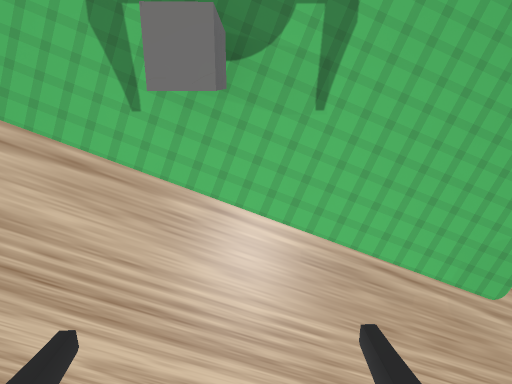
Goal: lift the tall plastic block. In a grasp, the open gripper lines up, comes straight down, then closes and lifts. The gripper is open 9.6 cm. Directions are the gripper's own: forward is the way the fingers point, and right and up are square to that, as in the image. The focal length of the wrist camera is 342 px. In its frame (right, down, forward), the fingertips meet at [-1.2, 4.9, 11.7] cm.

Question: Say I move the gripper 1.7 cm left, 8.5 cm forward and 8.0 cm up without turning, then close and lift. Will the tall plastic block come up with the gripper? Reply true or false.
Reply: true
